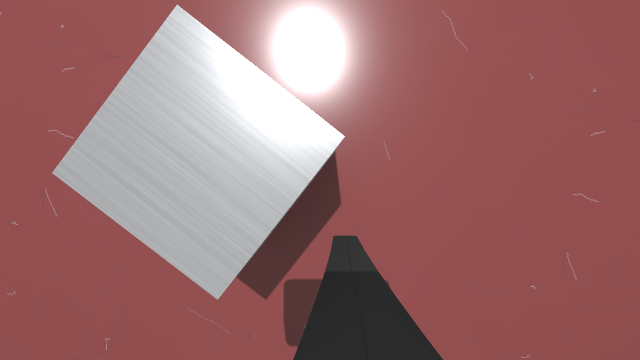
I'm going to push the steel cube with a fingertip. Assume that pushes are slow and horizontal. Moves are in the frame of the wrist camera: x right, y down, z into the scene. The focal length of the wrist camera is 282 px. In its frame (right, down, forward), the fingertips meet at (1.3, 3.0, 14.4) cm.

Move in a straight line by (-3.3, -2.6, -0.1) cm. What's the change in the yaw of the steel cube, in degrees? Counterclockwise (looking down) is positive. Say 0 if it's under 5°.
0

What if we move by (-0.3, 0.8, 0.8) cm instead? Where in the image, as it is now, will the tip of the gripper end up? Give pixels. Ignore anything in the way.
(337, 250)

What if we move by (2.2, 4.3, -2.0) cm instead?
(399, 345)

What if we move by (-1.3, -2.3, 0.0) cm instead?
(320, 193)
